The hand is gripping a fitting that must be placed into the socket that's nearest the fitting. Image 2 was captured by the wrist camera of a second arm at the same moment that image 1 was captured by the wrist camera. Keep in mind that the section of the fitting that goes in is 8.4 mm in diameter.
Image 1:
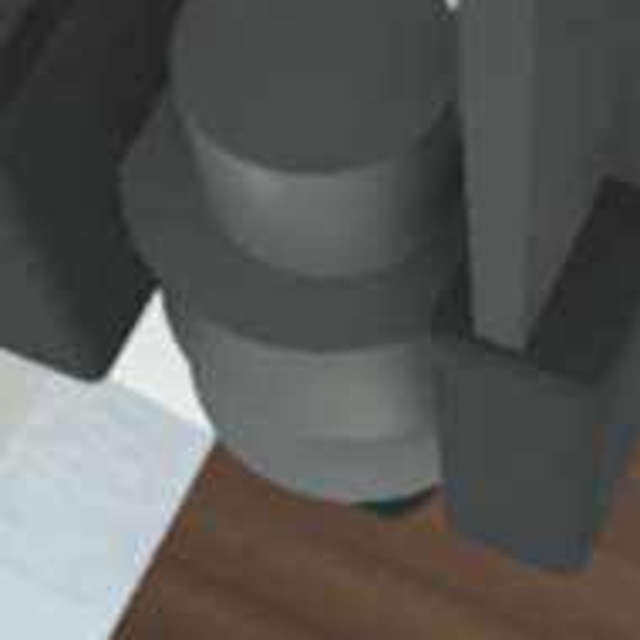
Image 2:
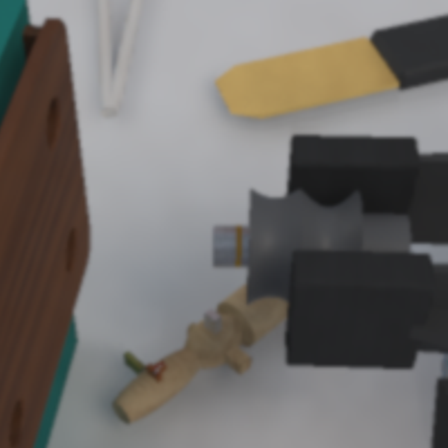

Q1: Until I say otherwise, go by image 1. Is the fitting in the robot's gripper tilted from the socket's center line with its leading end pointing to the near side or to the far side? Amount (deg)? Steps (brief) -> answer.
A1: Leading end at [369, 385]
30 mm back along its center line: [329, 137]
If it were straight, that would be at [391, 162]
The difference has a component of 17.9 px to the far side
At about 16.82 px/mm, that's 17.9 / 16.82 = 1.1 mm
Its back end leans asin(1.1 / 30) = 2° that way, so its leading end points to the near side
So: 2° to the near side
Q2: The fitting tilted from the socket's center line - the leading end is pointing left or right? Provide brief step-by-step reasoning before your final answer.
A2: Leading end at [369, 385]
30 mm back along its center line: [329, 137]
If it were straight, that would be at [391, 162]
The difference has a component of 64.6 px left
At about 19.19 px/mm, that's 64.6 / 19.19 = 3.4 mm
Its back end leans asin(3.4 / 30) = 7° that way, so its leading end points right
So: Right
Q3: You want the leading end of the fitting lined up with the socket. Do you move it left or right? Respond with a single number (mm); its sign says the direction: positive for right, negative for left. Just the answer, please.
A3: 2.5
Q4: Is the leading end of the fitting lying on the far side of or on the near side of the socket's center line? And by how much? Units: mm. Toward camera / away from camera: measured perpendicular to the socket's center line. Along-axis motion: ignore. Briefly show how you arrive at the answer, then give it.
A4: Image 1: leading end at [369, 385], socket at [391, 465]
Image 2: leading end at [212, 245], socket at [71, 251]
Let g be the gap along the axis, d the offset away from image 1's camera, and s the offset to the right in image 1
s ≈ -2.5 mm
In image 1 it looks 5.2 mm out along the axis: 0.35 g + 0.94 d + 0.02 s = 5.2
In image 2 it looks 27.3 mm out along the axis: 0.97 g + 0.21 d - 0.09 s = 27.3
Solving: g = 29.0 mm, d = -5.2 mm
So: 5.2 mm to the near side
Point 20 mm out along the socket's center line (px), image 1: [405, 374]
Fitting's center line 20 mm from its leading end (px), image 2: [315, 248]
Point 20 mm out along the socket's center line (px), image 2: [168, 262]
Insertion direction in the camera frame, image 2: [-0.99, -0.12, 0.12]
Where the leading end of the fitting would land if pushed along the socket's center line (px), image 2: [69, 229]
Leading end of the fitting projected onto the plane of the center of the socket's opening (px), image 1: [356, 516]
